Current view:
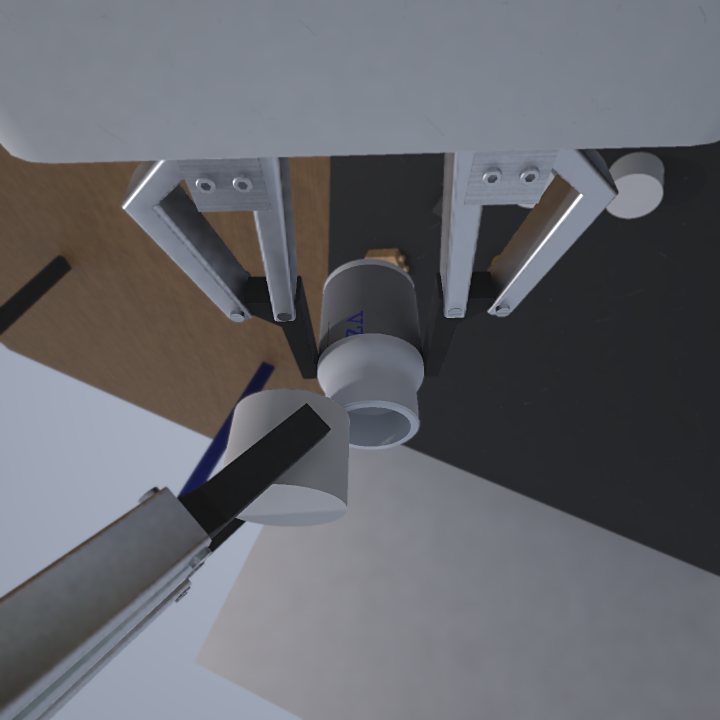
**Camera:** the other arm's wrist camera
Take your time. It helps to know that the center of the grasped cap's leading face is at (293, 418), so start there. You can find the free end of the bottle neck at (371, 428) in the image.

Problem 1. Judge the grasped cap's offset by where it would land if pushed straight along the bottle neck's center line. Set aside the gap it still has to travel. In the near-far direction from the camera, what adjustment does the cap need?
Move it farther from the camera.
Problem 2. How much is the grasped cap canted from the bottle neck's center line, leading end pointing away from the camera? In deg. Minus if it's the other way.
-2
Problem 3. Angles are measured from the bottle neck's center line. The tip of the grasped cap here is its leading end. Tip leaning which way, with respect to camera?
Toward the camera.
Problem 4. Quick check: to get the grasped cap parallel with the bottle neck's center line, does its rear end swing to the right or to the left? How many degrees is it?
right, 1°
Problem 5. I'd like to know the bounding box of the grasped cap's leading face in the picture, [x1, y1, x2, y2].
[235, 388, 349, 443]
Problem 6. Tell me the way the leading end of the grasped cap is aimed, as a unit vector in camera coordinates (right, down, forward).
[0.01, -0.79, 0.61]
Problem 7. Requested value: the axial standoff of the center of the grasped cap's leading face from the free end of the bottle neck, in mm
1 mm
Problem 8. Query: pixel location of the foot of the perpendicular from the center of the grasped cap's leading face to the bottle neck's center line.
(371, 430)
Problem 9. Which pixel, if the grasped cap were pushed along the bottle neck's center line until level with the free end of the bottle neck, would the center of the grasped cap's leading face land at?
(293, 416)
